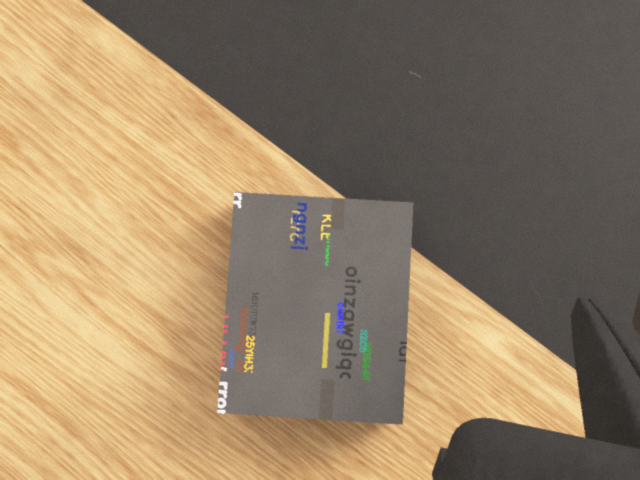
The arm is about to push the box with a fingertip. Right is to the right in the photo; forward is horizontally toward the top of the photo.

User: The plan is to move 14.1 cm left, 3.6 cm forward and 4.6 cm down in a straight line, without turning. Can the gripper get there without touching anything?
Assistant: Yes.
